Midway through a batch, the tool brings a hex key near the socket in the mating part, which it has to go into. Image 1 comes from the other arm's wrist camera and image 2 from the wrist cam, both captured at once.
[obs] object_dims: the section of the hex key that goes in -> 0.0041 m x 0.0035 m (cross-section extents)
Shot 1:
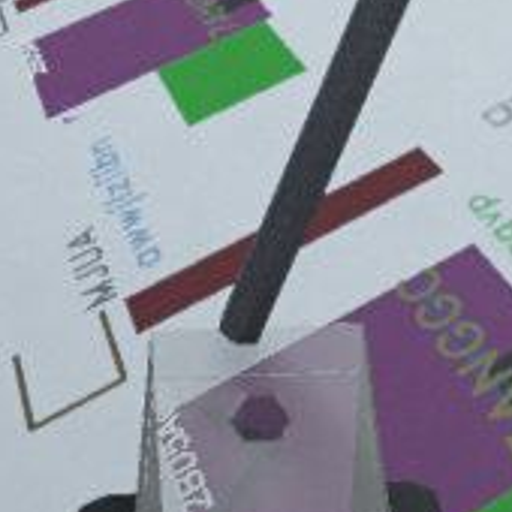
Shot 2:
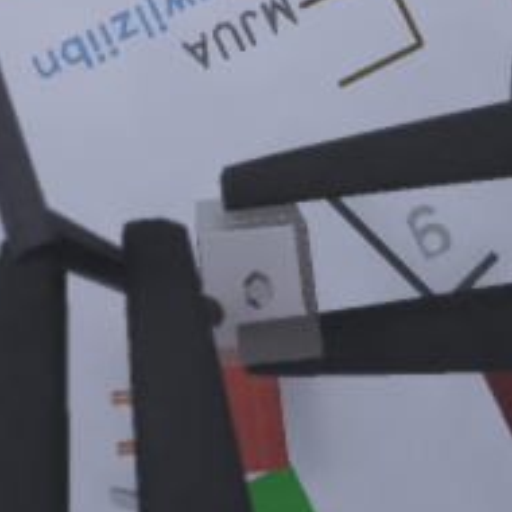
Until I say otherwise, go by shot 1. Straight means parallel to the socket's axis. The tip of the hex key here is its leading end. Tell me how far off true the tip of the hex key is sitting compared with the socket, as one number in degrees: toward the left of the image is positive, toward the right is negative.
21°
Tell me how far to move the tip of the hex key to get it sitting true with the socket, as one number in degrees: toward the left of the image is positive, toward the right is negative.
-21°
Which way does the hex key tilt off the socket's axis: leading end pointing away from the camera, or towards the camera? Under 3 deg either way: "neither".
towards
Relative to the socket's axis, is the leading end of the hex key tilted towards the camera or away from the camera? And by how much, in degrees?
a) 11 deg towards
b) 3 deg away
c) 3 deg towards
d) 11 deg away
a
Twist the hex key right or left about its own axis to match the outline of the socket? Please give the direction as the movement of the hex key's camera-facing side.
left
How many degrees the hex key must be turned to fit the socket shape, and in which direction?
22° clockwise
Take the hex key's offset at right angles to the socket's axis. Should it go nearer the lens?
Yes
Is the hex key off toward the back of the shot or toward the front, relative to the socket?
Toward the back
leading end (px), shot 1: [238, 331]
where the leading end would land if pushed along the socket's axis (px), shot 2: [212, 312]
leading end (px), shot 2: [213, 314]
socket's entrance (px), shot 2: [259, 295]
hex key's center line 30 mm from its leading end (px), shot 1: [371, 27]
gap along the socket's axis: 1 mm
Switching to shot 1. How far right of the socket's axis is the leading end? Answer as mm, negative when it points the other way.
-2
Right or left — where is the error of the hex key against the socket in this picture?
Left
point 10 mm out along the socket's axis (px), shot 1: [260, 326]
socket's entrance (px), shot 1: [260, 415]
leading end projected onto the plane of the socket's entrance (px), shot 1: [238, 338]
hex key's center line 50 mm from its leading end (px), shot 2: [132, 276]
